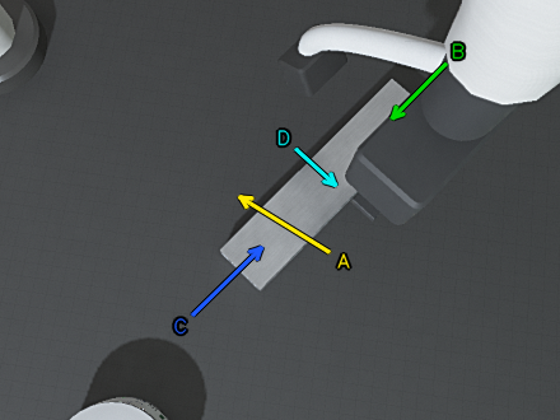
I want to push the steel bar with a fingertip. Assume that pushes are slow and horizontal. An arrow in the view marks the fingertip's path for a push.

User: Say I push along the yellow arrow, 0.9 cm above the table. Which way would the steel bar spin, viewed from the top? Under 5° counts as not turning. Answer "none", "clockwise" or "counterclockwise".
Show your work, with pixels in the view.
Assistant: The push goes from [328, 251] to [240, 197].
In the view, it goes mostly left.
The center of mass is at [327, 183].
The push's line passes below the center of mass.
Pushing left, below the center of mass, turns it clockwise.
Answer: clockwise
